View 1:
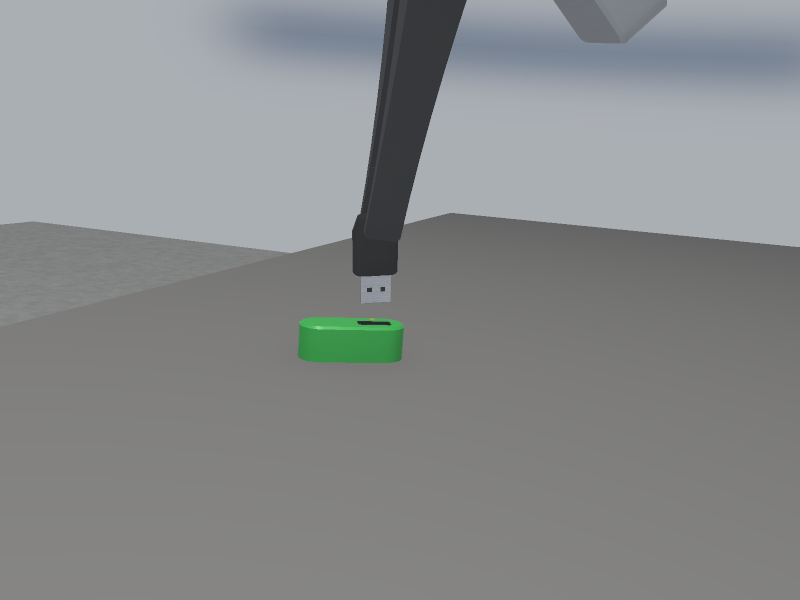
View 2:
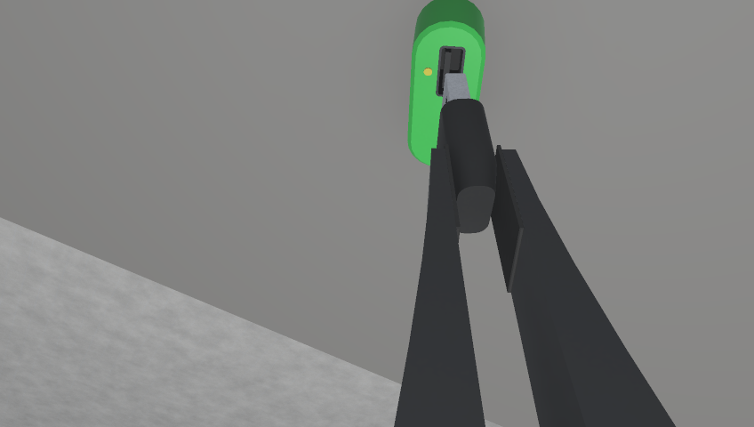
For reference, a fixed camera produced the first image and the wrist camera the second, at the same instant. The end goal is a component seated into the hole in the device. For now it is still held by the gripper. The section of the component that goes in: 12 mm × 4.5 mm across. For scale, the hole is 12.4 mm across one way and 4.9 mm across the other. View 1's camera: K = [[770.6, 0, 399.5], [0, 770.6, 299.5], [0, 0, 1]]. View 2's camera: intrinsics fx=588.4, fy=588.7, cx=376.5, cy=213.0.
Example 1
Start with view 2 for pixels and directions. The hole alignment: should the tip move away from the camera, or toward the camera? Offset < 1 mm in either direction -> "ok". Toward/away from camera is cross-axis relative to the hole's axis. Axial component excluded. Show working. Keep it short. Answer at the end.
View 2: tip at (452, 94), hole at (450, 72)
View 1: tip at (375, 301), hole at (374, 323)
Let g be the gap along the axis, d the offset away from view 2's camera, and s the offset to the right in view 2
s ≈ 0.7 mm
In view 2 it looks 4.9 mm out along the axis: 0.5 g + 0.86 d = 4.9
In view 1 it looks 8.8 mm out along the axis: 0.97 g - 0.06 d - 0.23 s = 8.8
Solving: g = 9.3 mm, d = 0.3 mm
Answer: ok
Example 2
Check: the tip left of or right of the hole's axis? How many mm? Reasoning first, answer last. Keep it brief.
Tip at (452, 94), hole at (450, 72)
Gap along the axis ≈ 9.2 mm
Pushed straight in, it lands at (453, 73)
Its miss has a component of 3.2 px right
Scale that way ≈ 4.24 px/mm
Offset = 3.2 / 4.24 = 0.8 mm
Answer: Right, 0.8 mm
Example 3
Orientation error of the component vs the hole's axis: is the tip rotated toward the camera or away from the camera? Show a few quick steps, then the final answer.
If it were straight, the component would be seen about 32° from end-on
It's seen about 38° from end-on
Its back end leans 38 - 32 = 6° away from the camera, so its tip points toward the camera
Answer: Toward
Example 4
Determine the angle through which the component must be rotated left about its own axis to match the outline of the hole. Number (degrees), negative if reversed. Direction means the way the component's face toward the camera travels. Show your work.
Across its tip, its midline runs from (442, 95) to (462, 94)
Matched to the hole, that would run from (442, 95) to (462, 94)
So it's rolled about 0°
Answer: 0
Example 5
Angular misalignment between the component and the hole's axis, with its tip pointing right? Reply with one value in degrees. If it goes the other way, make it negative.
-8
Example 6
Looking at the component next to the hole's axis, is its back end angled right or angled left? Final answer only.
Right
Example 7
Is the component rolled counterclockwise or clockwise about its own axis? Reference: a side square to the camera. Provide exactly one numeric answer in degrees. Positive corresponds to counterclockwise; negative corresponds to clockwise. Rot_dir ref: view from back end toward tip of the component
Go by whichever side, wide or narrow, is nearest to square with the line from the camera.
-14
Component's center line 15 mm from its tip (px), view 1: (375, 265)
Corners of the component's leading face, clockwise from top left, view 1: (359, 300), (388, 298), (391, 302), (361, 304)
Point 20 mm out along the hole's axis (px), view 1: (377, 274)
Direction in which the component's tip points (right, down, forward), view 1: [-0.01, 0.94, 0.35]
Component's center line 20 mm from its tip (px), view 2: (463, 155)
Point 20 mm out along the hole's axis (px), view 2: (448, 121)
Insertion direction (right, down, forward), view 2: [0.11, -0.69, 0.72]
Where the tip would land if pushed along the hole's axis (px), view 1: (373, 323)
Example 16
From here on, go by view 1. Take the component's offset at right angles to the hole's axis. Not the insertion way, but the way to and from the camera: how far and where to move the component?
0.8 mm farther from the camera
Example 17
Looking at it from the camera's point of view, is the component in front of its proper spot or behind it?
front
